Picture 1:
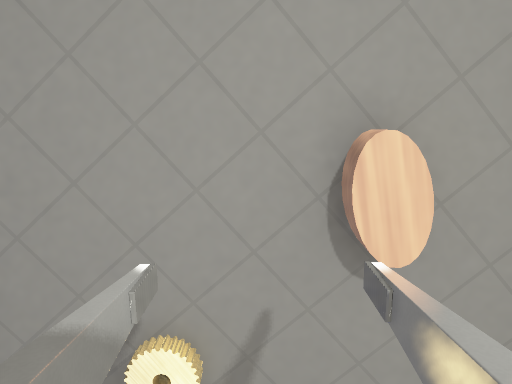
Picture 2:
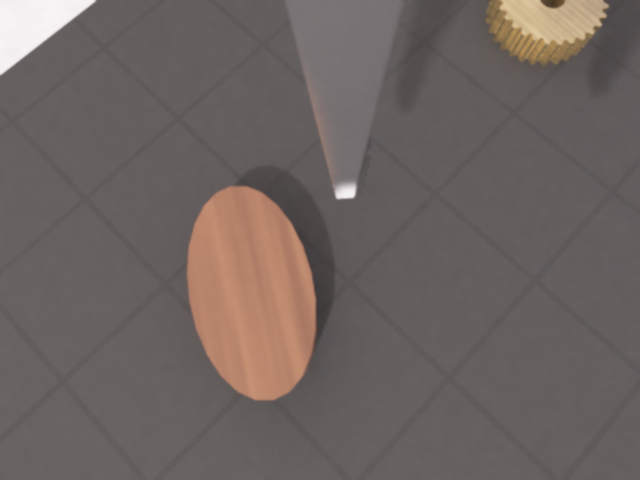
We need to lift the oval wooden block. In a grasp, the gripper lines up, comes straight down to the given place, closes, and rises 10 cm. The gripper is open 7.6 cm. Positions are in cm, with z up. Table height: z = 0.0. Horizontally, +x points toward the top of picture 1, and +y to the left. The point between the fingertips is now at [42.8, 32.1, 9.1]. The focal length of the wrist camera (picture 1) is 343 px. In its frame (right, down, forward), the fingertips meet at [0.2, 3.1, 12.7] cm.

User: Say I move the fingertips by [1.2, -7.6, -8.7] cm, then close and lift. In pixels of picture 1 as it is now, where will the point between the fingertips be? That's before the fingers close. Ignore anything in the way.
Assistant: [384, 195]

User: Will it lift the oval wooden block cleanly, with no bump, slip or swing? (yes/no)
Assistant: yes

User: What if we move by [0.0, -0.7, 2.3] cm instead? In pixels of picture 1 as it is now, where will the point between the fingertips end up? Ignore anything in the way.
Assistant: [282, 307]

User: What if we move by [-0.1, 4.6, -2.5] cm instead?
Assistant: [156, 252]
